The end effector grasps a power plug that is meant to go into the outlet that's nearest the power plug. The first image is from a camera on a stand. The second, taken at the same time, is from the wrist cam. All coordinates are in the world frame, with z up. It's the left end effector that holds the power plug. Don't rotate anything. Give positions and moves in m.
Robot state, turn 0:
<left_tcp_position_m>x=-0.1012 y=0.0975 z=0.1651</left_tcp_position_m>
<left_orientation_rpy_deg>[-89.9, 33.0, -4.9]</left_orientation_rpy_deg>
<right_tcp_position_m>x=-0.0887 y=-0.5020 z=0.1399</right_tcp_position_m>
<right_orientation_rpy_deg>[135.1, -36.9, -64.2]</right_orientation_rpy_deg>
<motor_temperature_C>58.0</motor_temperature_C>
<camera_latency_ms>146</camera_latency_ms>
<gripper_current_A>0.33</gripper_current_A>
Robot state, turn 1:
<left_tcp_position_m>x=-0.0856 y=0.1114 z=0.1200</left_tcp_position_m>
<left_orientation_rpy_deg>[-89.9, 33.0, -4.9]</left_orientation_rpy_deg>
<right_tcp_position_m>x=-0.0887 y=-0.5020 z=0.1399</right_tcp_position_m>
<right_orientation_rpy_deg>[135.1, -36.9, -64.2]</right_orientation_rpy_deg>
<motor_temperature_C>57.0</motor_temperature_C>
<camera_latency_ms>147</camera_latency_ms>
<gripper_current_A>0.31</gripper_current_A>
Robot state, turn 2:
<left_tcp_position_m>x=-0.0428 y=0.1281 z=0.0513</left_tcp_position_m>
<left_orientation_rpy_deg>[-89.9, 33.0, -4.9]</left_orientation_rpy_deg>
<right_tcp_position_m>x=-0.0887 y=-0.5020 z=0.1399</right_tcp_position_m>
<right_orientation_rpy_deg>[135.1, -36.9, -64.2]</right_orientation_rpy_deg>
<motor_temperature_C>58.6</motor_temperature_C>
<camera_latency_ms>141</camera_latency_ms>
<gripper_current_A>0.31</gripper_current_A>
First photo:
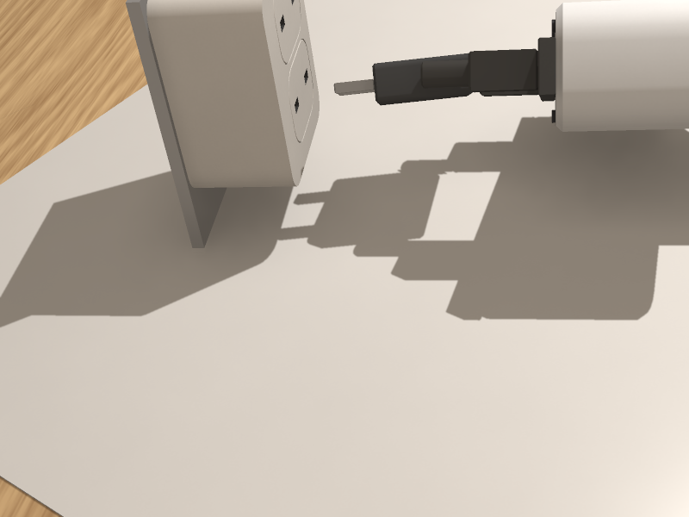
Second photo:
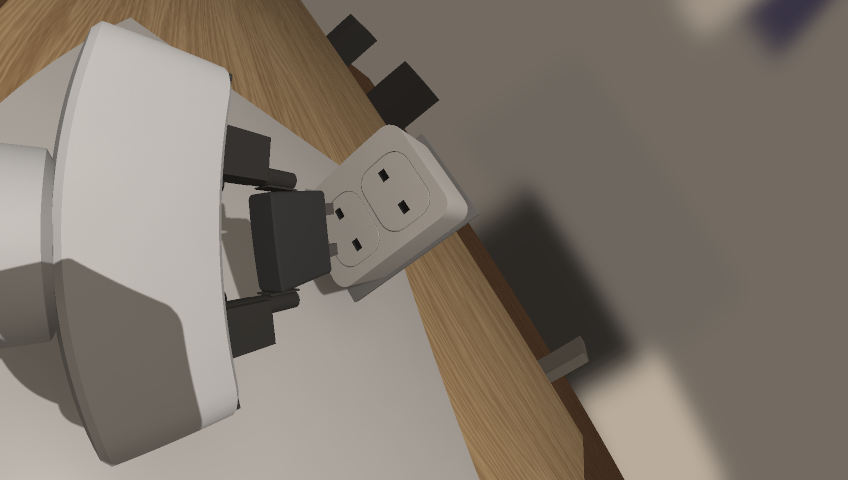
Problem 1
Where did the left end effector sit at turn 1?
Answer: x=-0.0856 y=0.1114 z=0.1200
